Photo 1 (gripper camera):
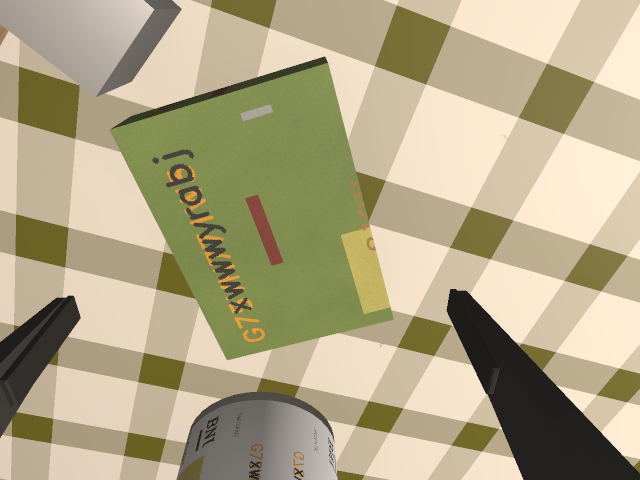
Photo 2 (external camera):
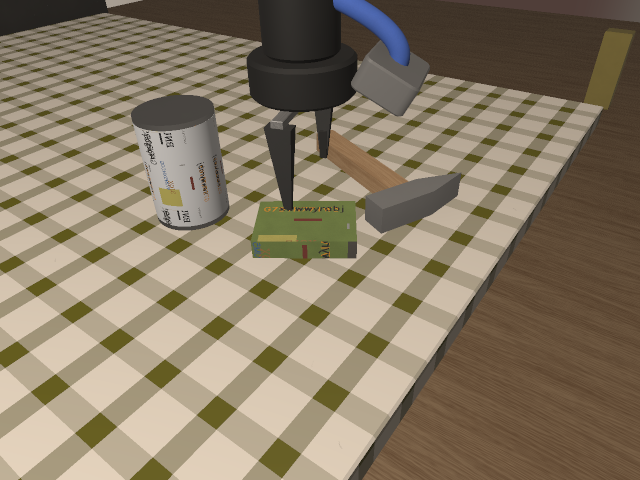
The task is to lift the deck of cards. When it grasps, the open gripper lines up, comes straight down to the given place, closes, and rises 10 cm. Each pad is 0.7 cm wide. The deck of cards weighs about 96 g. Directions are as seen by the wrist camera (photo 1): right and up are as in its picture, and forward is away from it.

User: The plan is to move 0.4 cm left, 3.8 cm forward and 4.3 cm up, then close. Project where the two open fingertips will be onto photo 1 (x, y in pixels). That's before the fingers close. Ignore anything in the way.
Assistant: [130, 158] and [402, 156]

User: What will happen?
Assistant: It's held firmly, and lifts cleanly.
